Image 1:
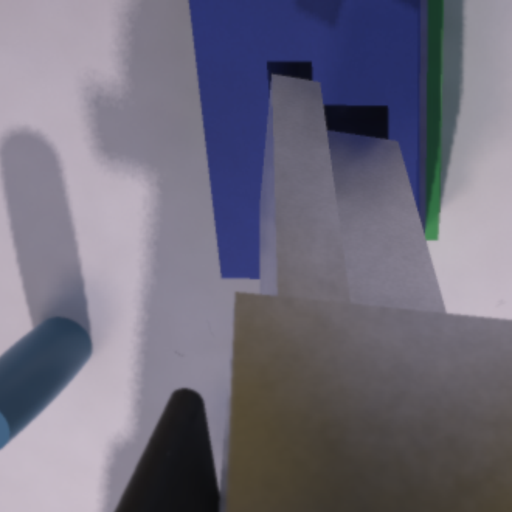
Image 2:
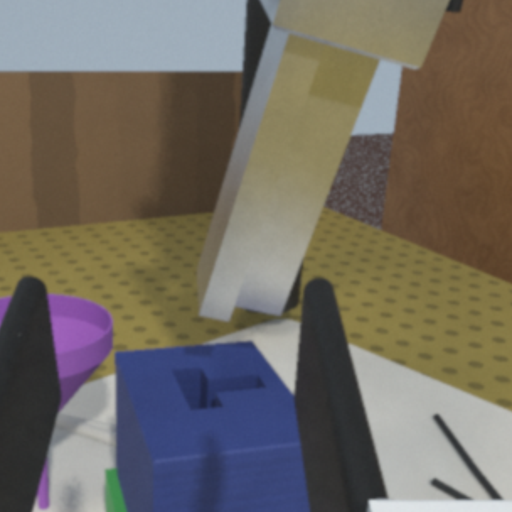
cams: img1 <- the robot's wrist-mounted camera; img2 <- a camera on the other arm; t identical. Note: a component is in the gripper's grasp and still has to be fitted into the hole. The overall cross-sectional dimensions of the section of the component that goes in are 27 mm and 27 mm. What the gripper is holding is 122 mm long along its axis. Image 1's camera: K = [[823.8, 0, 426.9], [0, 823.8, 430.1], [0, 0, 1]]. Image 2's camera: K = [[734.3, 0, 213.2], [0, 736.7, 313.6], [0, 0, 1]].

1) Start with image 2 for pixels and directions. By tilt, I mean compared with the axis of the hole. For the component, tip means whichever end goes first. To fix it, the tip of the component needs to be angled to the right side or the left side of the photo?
It needs to be angled to the right side.
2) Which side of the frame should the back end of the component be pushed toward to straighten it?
Left
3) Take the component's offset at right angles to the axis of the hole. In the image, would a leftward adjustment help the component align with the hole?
Yes
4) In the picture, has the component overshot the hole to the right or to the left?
It has overshot to the right.
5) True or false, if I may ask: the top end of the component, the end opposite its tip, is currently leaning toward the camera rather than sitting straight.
True
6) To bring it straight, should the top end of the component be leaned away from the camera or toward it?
Lean it 10 degrees away from the camera.
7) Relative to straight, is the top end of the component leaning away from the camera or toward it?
It leans 10 degrees toward the camera.
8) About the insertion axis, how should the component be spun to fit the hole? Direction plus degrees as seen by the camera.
CCW 11°
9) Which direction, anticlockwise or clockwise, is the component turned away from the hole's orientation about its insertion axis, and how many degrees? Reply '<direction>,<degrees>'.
clockwise,11
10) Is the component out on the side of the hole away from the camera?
Yes
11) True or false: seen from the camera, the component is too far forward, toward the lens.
False
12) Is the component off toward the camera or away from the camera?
away from the camera
